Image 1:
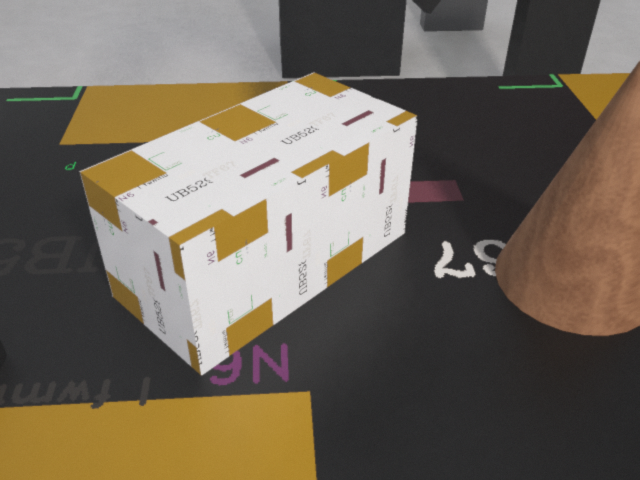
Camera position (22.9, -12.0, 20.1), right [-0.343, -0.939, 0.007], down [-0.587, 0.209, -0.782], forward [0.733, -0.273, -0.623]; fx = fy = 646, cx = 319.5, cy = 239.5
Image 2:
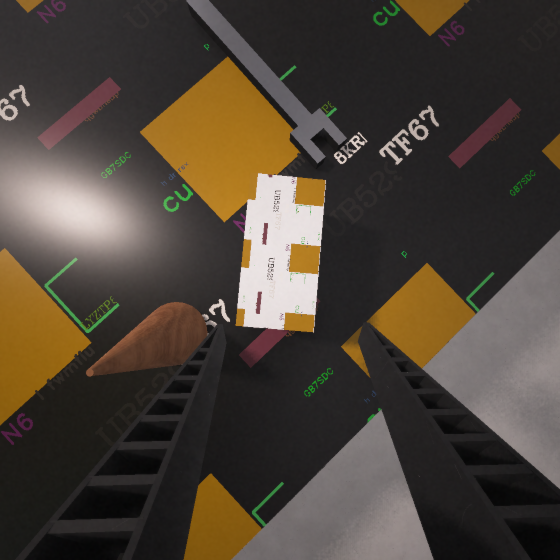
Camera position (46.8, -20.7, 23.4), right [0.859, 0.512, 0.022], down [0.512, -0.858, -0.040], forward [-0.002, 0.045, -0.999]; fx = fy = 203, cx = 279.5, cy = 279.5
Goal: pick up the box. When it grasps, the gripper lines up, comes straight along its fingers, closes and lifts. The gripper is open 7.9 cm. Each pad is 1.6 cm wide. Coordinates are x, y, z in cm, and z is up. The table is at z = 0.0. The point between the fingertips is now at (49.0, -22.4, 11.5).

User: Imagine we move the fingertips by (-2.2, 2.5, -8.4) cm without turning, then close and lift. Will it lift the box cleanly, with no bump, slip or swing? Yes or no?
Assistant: Yes

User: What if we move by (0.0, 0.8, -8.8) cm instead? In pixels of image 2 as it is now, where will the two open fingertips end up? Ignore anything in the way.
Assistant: (250, 307) and (328, 306)

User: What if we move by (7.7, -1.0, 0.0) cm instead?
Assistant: (330, 417) and (465, 414)

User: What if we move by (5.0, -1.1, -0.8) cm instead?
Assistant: (288, 388) and (415, 386)

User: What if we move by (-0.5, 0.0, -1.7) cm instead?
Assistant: (225, 324) and (343, 322)
